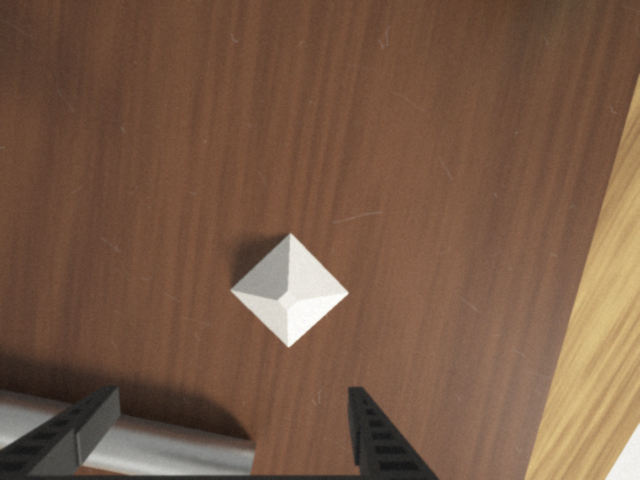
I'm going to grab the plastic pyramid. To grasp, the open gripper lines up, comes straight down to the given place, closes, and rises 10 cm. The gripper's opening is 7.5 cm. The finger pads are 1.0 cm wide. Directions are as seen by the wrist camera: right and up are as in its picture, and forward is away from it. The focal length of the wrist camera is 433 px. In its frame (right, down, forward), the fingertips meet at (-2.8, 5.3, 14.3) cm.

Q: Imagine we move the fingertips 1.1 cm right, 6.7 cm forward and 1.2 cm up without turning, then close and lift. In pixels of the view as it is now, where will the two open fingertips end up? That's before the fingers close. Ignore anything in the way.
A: (206, 324) and (361, 325)

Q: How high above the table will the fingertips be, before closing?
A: 0.6 cm

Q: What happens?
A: It slips out of the fingers as they lift.
